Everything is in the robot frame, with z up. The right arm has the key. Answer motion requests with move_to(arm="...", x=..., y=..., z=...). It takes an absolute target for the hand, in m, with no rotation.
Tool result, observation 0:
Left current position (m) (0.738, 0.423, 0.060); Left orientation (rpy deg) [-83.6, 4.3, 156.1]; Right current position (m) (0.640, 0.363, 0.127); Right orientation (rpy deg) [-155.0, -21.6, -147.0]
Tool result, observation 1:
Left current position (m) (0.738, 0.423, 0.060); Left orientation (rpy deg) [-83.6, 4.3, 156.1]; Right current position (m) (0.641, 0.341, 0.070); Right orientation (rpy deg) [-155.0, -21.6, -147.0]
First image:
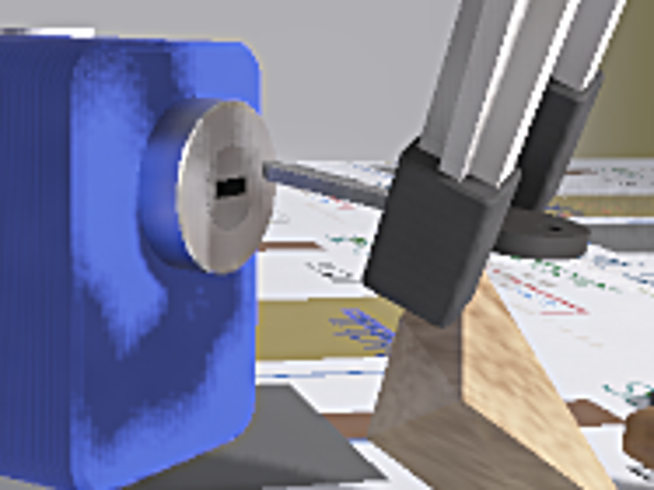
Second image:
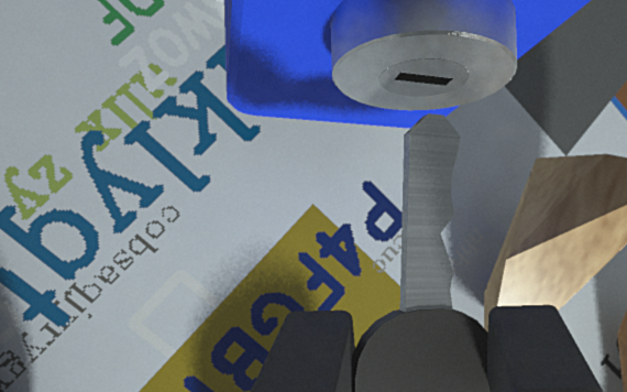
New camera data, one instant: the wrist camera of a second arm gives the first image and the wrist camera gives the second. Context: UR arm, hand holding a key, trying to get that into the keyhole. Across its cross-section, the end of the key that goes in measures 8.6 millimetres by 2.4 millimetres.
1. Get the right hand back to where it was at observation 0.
move_to(arm="right", x=0.640, y=0.363, z=0.127)
